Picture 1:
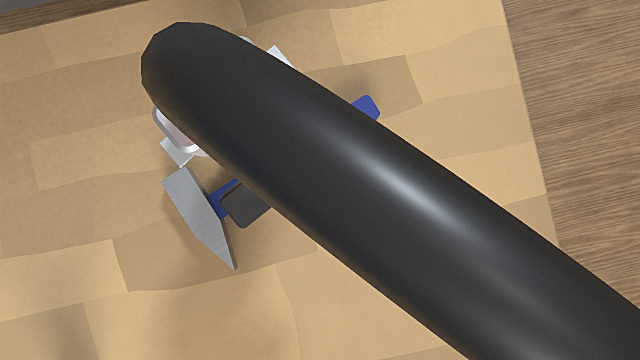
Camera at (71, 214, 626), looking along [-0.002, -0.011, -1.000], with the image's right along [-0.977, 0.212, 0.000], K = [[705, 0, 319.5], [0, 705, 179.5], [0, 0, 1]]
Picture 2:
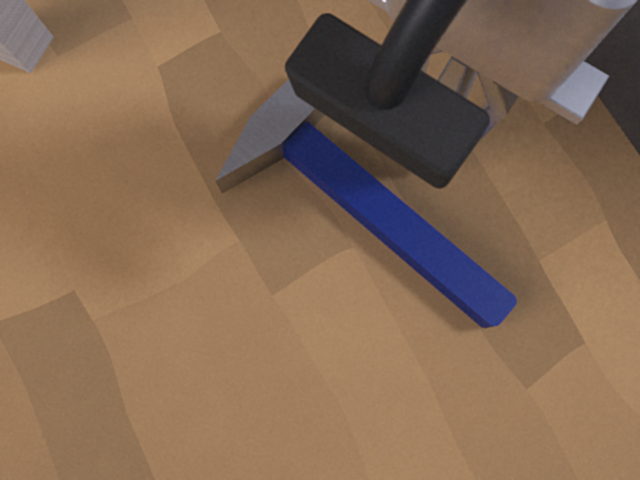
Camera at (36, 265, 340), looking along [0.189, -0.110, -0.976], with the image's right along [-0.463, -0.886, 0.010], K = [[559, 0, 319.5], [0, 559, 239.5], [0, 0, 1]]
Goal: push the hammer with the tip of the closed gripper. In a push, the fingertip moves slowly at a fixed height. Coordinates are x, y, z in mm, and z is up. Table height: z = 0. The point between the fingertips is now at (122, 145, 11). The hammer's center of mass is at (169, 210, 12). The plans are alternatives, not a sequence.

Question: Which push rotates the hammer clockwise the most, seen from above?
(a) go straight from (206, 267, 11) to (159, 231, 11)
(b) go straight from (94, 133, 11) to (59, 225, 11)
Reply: (b)

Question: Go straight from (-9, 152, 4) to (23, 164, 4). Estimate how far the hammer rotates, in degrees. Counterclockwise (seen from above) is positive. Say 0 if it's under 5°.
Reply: 0

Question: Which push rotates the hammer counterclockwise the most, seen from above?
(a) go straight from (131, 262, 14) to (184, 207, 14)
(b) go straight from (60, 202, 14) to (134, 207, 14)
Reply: (b)

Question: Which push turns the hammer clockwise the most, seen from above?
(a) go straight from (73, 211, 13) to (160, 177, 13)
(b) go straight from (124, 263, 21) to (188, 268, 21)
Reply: (b)
